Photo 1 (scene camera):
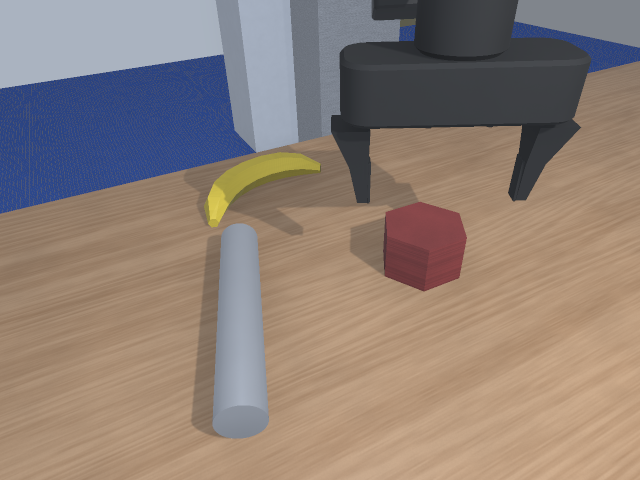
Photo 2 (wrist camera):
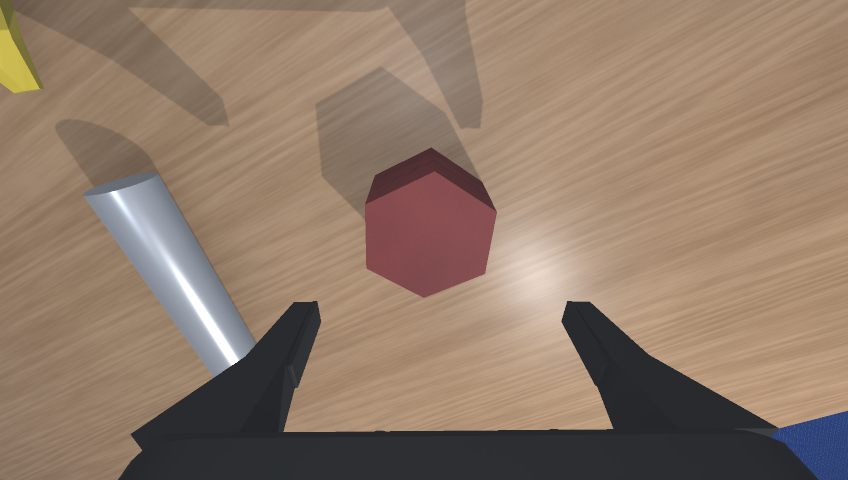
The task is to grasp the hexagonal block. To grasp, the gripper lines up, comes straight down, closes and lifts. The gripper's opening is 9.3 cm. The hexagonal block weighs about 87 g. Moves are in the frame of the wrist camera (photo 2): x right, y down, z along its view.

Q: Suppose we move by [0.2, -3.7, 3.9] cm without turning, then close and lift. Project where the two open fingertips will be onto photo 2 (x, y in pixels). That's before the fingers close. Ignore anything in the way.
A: [347, 218] and [534, 219]

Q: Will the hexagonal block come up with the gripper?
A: Yes.
